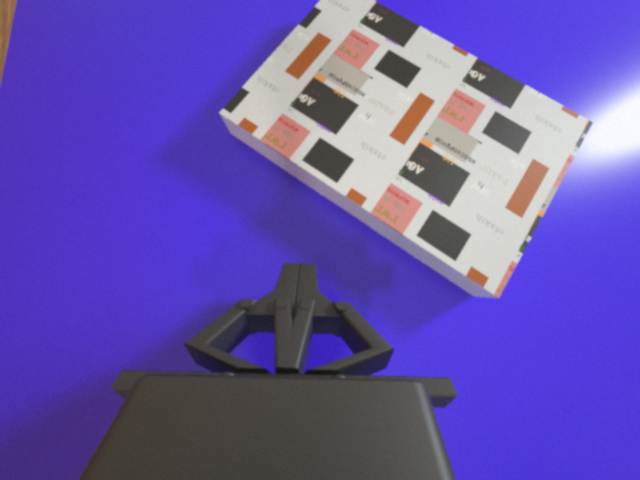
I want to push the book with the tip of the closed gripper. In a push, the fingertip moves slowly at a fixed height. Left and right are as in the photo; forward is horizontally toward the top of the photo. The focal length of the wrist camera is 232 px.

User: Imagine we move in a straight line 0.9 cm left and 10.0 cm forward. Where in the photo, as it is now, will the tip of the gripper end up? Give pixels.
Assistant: (288, 111)

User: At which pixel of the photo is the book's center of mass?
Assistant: (401, 128)

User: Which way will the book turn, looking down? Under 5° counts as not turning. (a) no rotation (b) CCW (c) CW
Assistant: c
